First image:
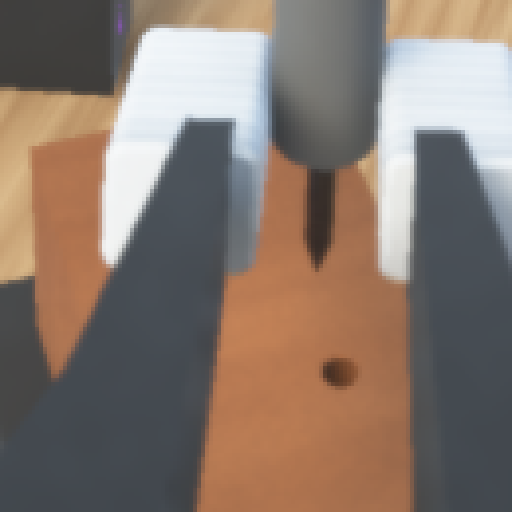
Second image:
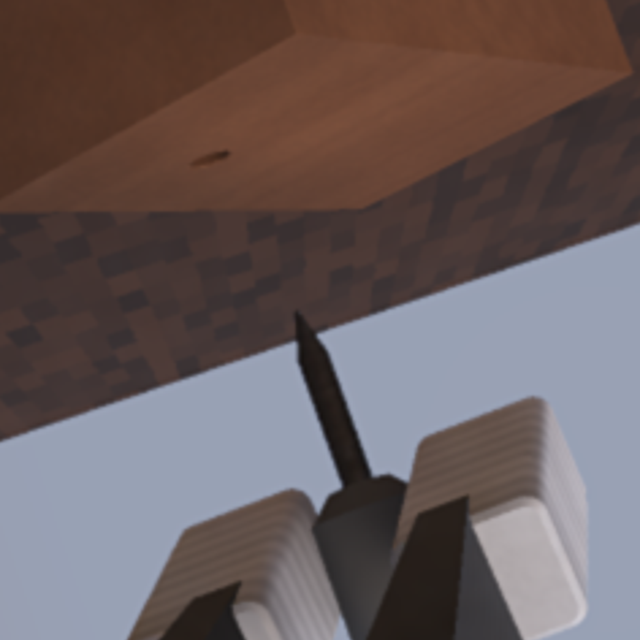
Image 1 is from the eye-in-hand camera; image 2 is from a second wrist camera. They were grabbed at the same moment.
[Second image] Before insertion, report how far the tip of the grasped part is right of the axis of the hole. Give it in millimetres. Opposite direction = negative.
2
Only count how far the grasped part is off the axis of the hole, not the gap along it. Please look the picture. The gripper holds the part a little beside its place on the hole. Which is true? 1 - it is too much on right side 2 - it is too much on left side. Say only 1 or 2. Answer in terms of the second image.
1
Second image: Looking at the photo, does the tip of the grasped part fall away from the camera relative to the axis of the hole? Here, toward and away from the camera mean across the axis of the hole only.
no
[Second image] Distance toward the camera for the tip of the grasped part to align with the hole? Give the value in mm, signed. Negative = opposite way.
-1
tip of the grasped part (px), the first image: (316, 269)
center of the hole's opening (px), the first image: (340, 371)
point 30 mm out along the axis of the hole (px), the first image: (355, 117)
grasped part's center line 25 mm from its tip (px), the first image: (328, 45)
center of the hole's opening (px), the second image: (209, 160)
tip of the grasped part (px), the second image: (296, 311)
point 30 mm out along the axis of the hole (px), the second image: (343, 529)
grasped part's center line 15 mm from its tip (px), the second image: (363, 498)
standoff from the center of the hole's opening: 13 mm
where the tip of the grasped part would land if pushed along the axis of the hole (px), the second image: (236, 146)
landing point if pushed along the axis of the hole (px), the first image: (311, 378)
